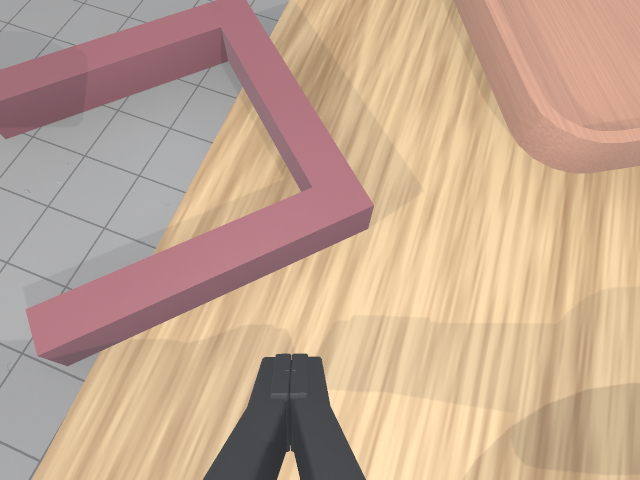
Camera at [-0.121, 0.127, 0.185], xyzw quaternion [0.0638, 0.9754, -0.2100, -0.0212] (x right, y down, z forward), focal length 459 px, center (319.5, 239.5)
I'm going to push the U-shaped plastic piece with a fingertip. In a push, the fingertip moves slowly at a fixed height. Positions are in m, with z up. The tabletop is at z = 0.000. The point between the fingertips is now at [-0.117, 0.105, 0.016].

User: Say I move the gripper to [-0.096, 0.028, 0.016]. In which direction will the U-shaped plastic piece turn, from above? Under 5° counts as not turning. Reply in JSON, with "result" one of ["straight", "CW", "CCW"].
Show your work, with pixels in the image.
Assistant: The push goes from [292, 379] to [221, 197].
In the image, it goes mostly up.
The center of mass is at [199, 140]. Projected to the push's height, it's at [196, 133].
The push's line passes through the center of mass.
Pushing up, through the center of mass, slides it with almost no turn.
Answer: {"result": "straight"}
